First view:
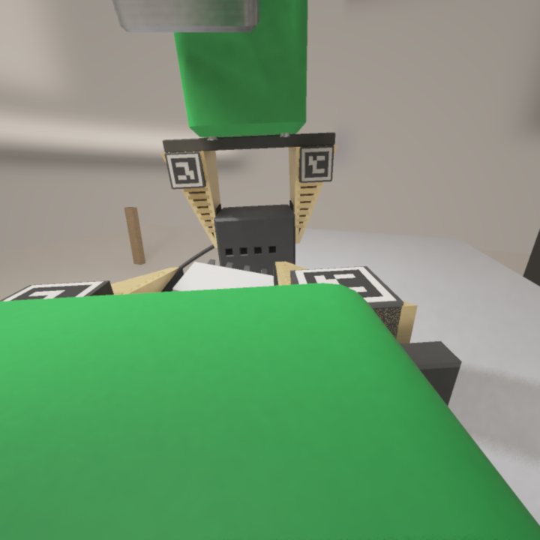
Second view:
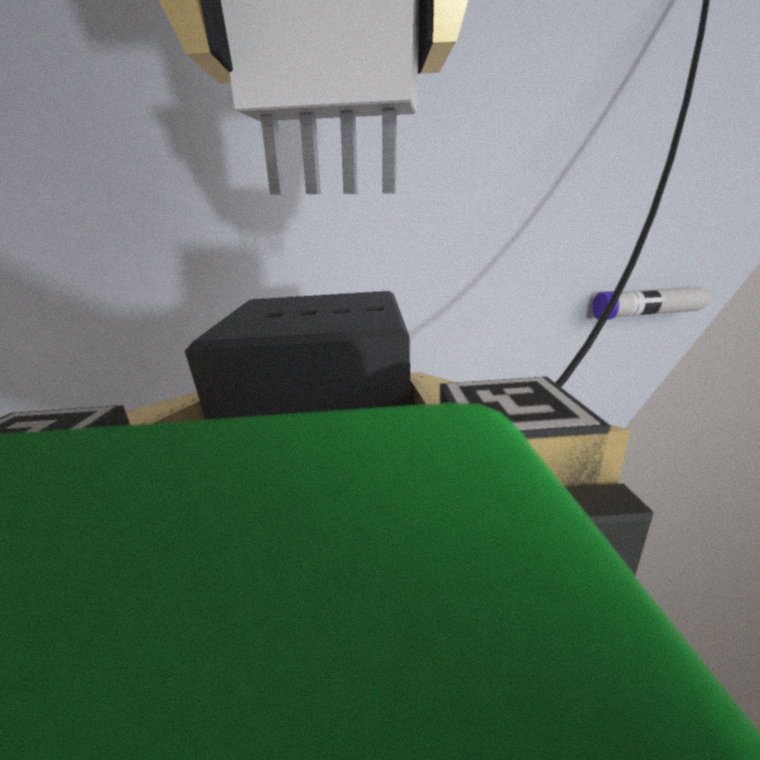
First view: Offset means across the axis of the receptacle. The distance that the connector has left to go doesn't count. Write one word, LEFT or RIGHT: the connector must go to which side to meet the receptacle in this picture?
RIGHT

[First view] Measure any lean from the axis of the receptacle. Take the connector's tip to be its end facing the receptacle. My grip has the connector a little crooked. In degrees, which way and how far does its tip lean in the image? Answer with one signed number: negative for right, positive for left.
-3°

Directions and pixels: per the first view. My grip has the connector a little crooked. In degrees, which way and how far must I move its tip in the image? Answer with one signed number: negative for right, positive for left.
3°

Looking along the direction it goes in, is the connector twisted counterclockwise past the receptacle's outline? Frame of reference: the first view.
No.

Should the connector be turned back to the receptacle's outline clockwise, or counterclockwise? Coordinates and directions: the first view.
counterclockwise

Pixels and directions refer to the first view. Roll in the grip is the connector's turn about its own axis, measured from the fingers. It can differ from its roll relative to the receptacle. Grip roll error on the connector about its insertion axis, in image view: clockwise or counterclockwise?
clockwise

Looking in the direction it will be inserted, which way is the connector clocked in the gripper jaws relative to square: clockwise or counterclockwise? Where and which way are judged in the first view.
Clockwise

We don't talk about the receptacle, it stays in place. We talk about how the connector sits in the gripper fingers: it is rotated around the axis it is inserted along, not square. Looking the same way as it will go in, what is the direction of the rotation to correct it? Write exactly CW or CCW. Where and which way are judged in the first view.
CCW
